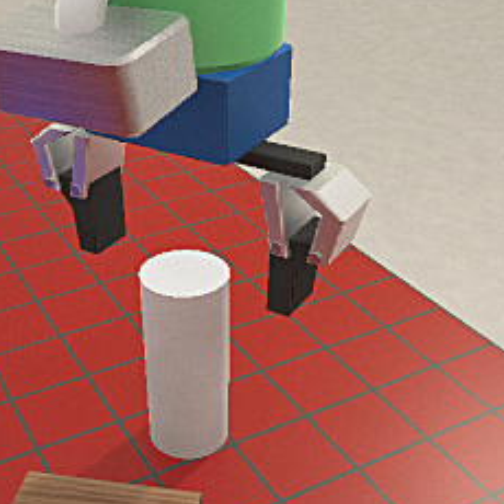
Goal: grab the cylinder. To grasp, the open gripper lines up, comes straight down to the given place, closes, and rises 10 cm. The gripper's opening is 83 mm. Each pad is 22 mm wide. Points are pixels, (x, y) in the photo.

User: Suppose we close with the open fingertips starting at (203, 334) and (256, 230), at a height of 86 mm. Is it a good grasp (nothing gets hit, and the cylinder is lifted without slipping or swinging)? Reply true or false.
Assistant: false
